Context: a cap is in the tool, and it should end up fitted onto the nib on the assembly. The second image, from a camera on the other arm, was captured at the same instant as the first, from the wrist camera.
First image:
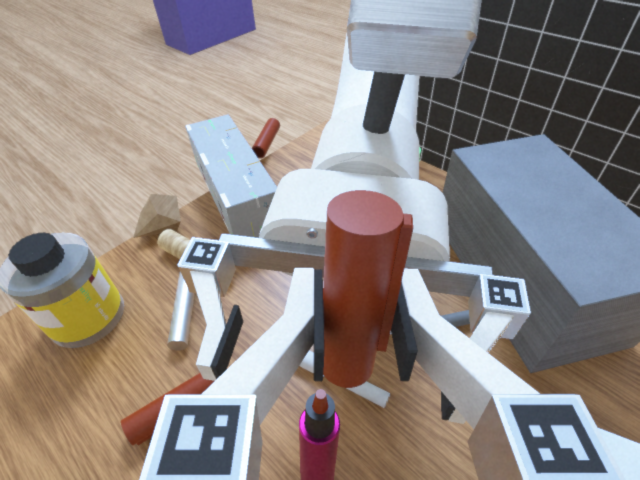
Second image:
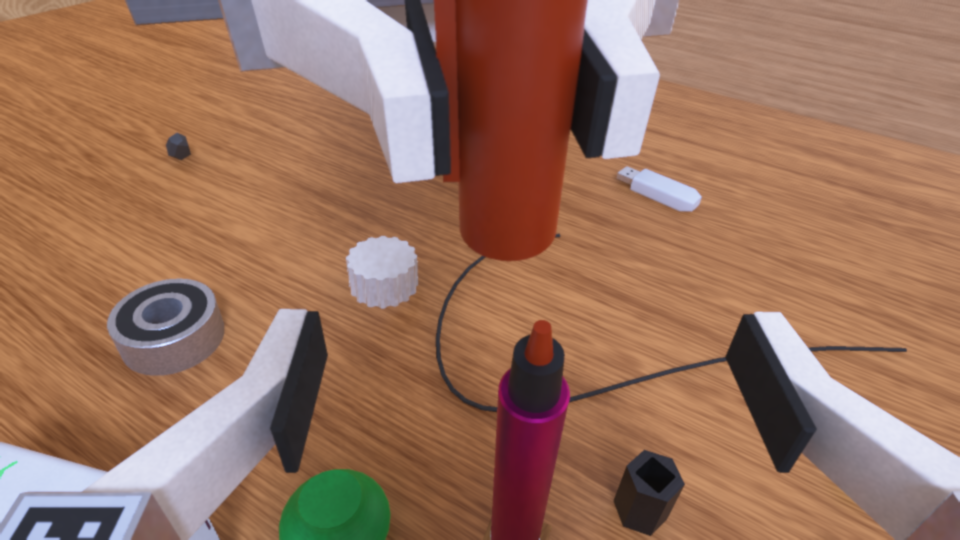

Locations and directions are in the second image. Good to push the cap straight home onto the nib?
Not yet. Shift the cap 7.9 mm right and 0.7 mm closer to the camera. Then push it straight on.
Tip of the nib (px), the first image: (320, 393)
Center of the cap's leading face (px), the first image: (346, 363)
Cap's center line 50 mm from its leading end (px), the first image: (361, 237)
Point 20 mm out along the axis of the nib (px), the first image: (322, 362)
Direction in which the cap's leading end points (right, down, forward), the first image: [-0.03, 0.76, 0.64]
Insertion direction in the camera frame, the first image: [-0.02, 0.75, 0.66]
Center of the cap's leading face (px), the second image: (507, 227)
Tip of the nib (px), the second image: (542, 326)
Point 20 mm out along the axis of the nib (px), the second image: (552, 253)
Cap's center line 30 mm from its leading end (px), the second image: (516, 58)
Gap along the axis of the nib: 24.3 mm
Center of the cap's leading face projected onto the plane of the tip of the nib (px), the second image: (502, 320)
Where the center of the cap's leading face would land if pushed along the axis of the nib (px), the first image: (342, 402)
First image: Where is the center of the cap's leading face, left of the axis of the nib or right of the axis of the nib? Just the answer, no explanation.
Right
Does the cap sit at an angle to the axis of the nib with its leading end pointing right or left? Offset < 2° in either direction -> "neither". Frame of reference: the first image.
neither
